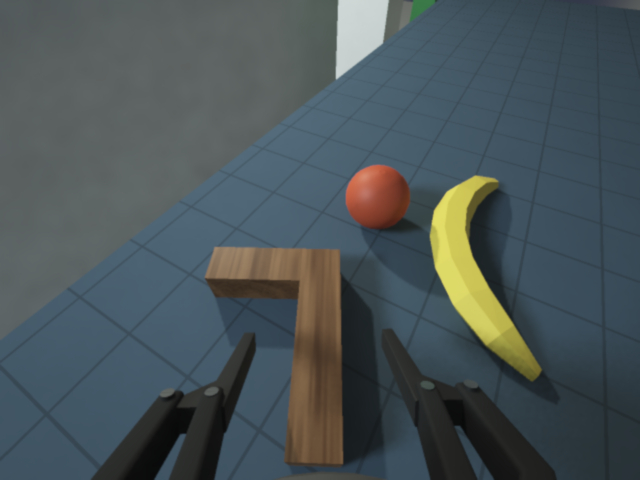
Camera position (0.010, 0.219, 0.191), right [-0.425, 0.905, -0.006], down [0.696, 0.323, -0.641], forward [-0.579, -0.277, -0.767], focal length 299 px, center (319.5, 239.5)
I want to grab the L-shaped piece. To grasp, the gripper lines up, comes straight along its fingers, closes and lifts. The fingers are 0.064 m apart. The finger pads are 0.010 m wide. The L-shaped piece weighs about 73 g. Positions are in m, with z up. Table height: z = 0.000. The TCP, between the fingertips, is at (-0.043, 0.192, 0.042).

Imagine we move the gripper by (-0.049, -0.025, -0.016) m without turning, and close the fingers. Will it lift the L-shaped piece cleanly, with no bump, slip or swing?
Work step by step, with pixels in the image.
Open fingertips: (268, 269) and (364, 266)
Their height above the table: 0.026 m
Way in: a finger hits the L-shaped piece at (260, 278).
Answer: No

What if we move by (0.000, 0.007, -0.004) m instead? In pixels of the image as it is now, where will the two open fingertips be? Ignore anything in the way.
(269, 350) and (394, 347)

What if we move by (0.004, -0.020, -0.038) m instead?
(235, 357) and (339, 354)
